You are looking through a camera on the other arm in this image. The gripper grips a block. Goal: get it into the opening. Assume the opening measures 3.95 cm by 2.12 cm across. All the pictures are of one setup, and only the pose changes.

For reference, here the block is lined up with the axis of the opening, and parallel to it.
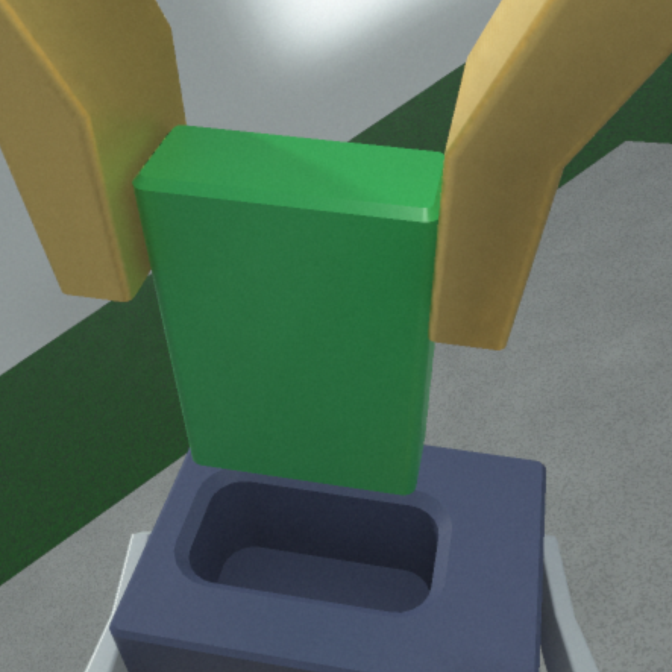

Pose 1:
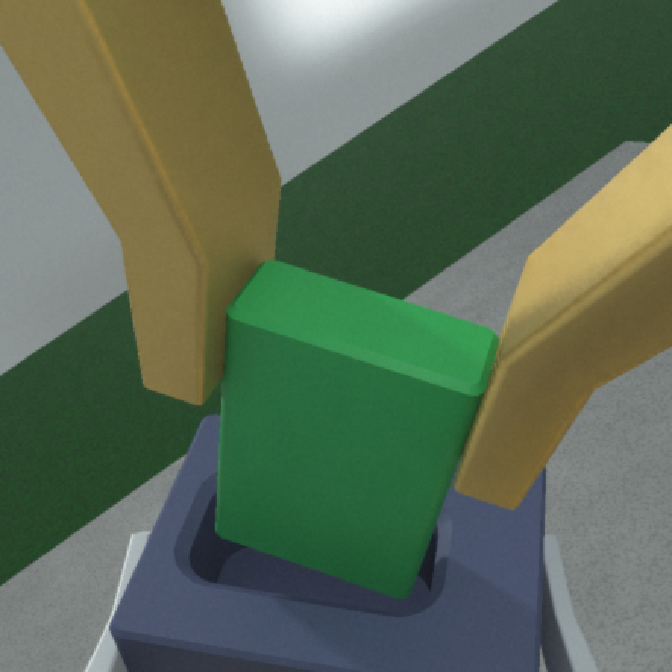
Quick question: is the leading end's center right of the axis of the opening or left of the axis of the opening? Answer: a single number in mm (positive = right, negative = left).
1.0

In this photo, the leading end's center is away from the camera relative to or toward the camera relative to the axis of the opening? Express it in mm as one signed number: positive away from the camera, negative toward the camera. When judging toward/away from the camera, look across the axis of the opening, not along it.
-2.6

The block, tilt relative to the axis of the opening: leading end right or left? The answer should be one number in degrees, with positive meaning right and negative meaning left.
-9

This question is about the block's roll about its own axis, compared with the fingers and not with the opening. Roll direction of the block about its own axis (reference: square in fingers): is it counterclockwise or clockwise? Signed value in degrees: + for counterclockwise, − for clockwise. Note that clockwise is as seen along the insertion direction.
0

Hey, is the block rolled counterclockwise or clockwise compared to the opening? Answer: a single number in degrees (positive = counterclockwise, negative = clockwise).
-6

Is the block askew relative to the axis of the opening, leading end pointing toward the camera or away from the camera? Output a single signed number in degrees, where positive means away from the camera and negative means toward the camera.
-1
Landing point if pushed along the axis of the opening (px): (322, 548)

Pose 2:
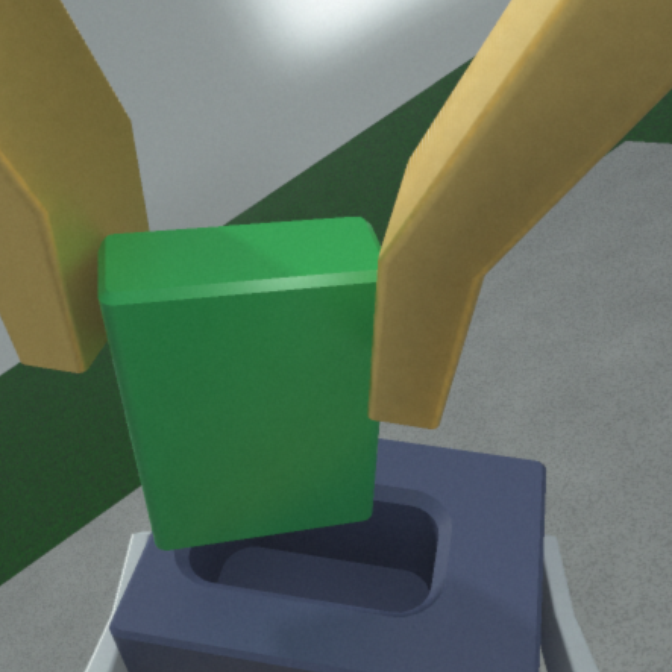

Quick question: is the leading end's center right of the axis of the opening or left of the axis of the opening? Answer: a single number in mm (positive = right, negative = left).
-7.9

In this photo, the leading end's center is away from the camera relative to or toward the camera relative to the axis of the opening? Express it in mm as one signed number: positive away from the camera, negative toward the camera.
-1.2

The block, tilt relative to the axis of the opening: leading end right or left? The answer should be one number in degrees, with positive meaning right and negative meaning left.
-2

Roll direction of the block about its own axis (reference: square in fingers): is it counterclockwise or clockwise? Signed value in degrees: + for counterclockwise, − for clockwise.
23

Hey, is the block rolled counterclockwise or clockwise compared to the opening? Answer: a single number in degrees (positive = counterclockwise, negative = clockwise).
23

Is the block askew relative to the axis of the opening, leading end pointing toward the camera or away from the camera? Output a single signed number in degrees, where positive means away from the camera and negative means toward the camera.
-2
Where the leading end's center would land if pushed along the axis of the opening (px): (267, 546)
